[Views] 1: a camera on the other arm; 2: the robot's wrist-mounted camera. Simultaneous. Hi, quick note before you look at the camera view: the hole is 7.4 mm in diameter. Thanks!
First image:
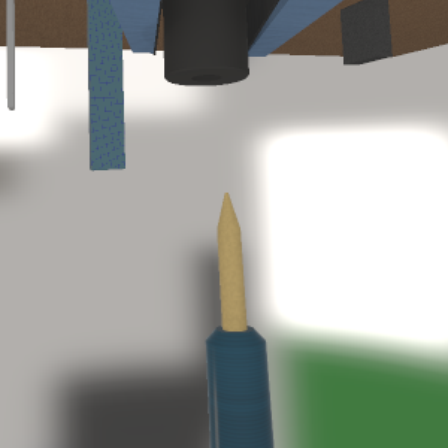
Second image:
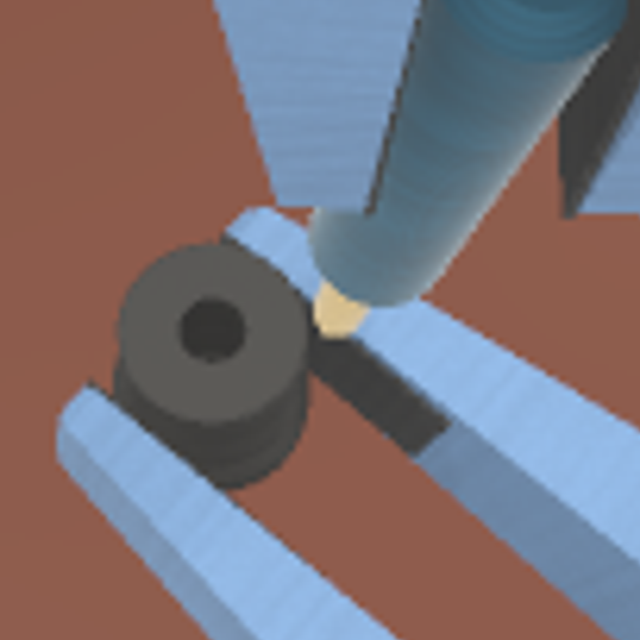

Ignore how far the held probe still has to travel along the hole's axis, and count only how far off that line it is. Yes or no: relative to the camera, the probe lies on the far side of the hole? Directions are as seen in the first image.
No
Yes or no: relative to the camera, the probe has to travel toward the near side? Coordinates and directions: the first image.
No
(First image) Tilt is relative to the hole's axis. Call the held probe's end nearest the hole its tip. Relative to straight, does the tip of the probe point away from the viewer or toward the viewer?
away
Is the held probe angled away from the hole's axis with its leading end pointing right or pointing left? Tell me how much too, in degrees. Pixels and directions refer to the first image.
1° left
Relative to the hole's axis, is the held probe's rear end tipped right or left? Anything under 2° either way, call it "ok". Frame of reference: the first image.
ok
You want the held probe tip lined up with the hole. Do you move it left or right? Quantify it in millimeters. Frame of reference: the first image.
3.5 mm left
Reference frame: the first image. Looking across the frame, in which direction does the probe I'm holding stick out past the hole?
To the right.
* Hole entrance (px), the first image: (206, 78)
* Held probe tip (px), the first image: (226, 192)
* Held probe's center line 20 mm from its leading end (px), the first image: (233, 300)
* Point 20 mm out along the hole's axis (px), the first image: (209, 160)
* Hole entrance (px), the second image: (212, 330)
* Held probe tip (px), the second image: (326, 331)
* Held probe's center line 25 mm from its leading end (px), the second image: (374, 246)
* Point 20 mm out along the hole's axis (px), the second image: (213, 260)
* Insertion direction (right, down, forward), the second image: [-0.04, 0.29, 0.96]
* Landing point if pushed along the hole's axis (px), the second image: (309, 416)
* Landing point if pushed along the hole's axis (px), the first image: (221, 63)
